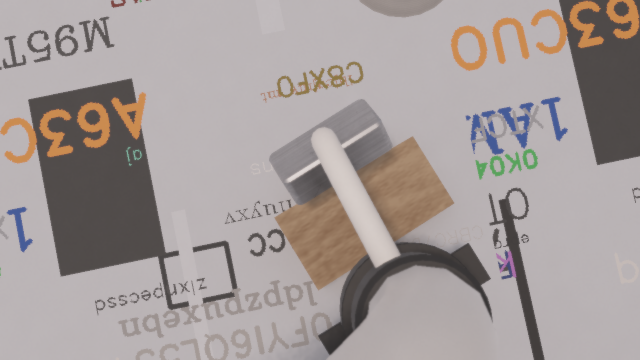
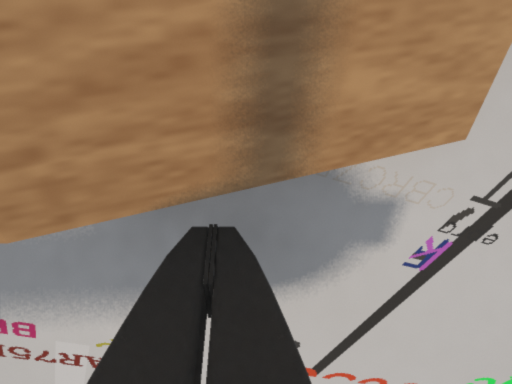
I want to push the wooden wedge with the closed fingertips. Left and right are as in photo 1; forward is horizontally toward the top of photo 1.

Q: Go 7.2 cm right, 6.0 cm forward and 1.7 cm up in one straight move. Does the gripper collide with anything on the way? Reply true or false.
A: false
